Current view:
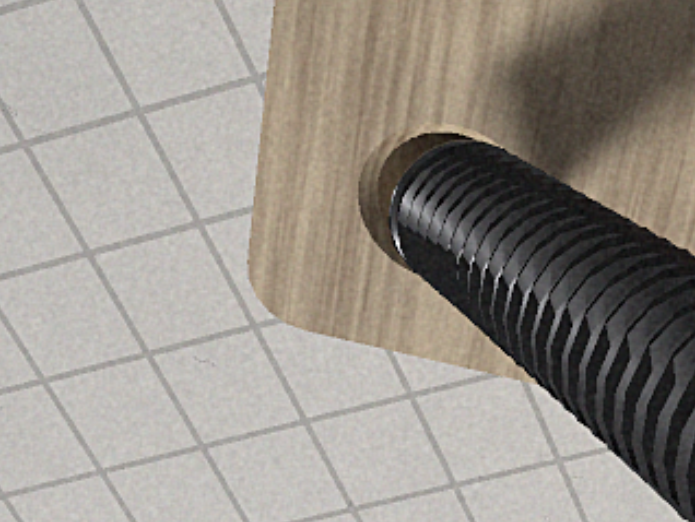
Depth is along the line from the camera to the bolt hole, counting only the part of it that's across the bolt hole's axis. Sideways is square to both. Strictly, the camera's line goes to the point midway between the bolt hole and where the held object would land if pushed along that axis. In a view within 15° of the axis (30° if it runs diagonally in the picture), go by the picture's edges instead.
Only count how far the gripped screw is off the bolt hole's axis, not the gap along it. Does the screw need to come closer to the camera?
No.
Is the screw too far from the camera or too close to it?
Too close to the camera, by 4.8 mm.
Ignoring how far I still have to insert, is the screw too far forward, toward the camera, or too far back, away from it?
It's too far forward.
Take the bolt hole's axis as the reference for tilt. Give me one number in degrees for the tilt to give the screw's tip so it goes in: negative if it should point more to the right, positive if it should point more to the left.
-24°
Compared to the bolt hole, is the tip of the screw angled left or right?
Left.
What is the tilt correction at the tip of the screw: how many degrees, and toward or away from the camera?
25° toward the camera
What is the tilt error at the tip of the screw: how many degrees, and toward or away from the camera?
25° away from the camera
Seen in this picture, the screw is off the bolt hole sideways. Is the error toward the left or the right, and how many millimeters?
Toward the right, 2.0 mm
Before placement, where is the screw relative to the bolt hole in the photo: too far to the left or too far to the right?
It's too far to the right.
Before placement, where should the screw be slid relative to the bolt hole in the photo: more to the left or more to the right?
It should be slid more to the left.
